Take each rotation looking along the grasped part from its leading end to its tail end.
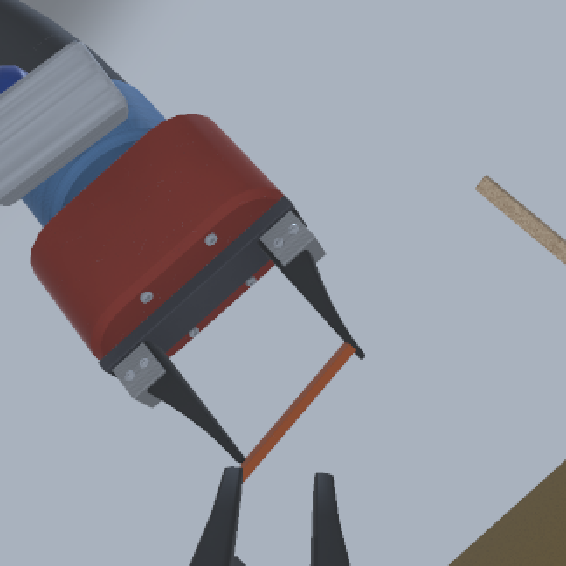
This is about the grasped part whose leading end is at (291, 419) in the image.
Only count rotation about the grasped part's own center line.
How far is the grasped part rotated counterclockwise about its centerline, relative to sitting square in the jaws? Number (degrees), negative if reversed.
8

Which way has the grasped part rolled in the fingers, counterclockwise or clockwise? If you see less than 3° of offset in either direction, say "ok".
counterclockwise
